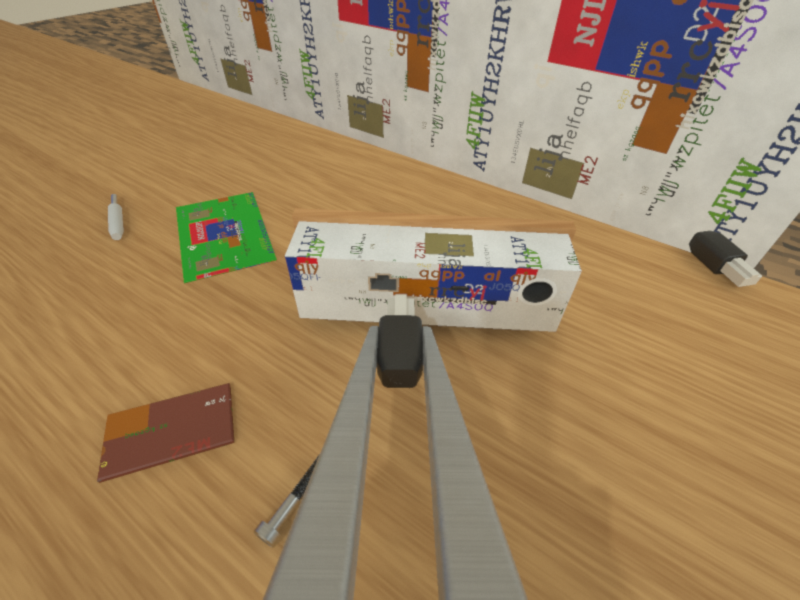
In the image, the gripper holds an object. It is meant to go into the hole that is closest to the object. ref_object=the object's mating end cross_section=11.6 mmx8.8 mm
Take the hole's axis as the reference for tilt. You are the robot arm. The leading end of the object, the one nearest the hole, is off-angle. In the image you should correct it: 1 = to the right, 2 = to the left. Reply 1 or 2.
1
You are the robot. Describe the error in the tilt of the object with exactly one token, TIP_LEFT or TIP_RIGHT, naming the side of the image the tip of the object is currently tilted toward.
TIP_LEFT
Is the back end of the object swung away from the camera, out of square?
No
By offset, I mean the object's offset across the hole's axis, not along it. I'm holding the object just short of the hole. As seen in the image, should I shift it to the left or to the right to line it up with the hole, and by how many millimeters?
To the left, 8.8 mm
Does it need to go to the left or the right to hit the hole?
left
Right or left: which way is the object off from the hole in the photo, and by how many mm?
Right, 8.8 mm
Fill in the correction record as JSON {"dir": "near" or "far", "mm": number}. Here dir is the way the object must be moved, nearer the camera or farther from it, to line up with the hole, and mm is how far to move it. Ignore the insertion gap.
{"dir": "near", "mm": 1.2}
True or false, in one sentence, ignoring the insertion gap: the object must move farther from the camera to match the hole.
False, it must not move farther from the camera.
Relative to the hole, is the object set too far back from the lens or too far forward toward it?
Too far back from the lens, 1.2 mm.
